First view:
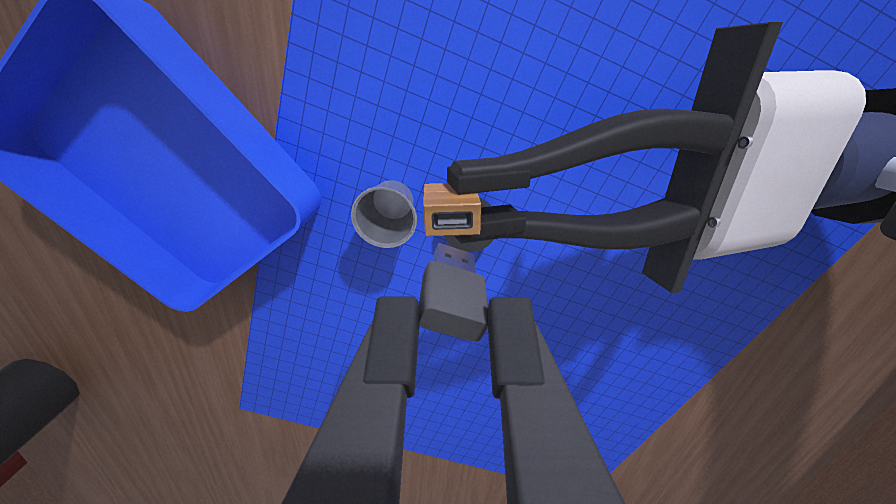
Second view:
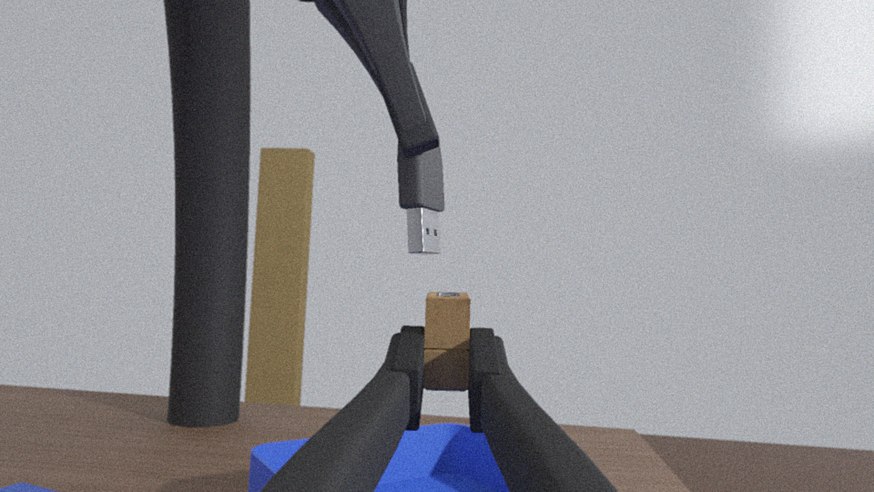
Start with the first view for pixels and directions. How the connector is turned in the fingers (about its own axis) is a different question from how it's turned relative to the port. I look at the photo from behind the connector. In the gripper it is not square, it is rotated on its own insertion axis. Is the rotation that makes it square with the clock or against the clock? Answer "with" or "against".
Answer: against
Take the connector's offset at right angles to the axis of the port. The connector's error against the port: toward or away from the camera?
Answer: Away
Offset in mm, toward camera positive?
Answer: -7 mm
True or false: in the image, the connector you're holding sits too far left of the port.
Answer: True
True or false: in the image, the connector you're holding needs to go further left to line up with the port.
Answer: False
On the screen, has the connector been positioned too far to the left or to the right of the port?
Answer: It has been positioned too far to the left.
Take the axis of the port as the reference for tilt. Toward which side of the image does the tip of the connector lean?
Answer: Right
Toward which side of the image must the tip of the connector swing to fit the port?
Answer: Left
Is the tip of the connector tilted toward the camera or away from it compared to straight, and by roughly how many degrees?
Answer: Toward the camera, 4°
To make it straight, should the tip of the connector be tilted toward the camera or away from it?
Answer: The tip should be tilted 4° away from the camera.
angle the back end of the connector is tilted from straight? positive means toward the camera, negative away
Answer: -4°
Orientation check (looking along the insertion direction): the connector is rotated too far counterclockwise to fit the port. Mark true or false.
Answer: False
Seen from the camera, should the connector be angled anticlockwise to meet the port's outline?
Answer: Yes
